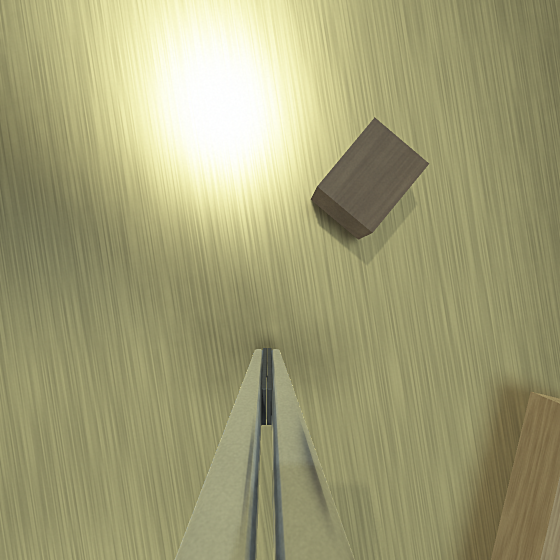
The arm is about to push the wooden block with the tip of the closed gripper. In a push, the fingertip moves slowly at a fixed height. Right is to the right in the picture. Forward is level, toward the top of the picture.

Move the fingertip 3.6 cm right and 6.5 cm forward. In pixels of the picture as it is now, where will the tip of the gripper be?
(352, 207)

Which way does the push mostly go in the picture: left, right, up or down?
up

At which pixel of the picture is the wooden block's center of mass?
(366, 182)

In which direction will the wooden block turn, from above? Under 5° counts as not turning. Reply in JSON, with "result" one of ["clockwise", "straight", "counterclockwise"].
{"result": "straight"}

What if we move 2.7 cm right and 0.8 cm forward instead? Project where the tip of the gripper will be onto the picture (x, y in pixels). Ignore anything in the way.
(332, 343)

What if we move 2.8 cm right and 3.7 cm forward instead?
(334, 273)
